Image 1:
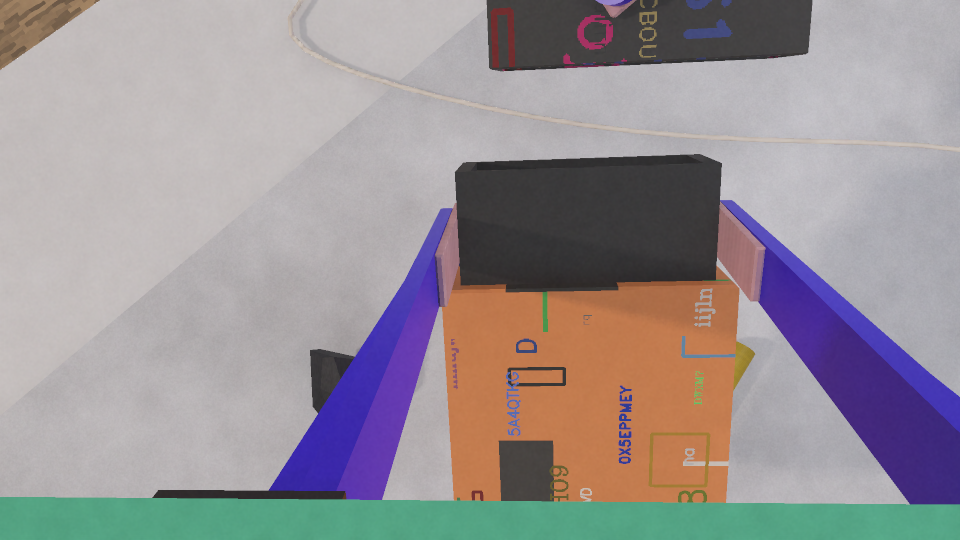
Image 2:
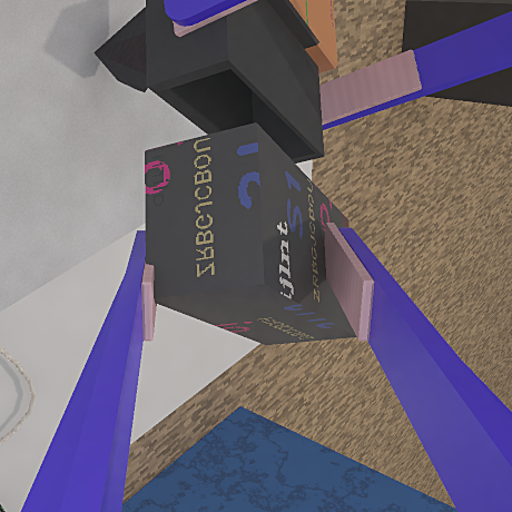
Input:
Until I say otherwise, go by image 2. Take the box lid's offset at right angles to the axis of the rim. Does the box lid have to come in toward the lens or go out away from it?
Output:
out
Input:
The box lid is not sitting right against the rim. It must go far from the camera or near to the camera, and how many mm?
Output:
Far from the camera, by 12 mm.
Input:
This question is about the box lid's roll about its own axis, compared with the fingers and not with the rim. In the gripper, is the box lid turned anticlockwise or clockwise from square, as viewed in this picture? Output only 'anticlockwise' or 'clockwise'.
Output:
anticlockwise
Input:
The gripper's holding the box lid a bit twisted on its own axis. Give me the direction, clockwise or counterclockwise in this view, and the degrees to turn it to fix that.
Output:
Clockwise, 26°
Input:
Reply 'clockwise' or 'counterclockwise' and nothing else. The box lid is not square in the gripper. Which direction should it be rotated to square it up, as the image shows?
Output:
clockwise
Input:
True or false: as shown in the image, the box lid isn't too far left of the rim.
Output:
True
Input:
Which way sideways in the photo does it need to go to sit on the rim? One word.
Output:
left
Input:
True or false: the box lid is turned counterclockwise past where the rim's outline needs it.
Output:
False
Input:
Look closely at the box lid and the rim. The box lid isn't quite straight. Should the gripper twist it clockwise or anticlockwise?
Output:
anticlockwise
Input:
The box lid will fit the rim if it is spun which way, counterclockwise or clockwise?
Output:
counterclockwise
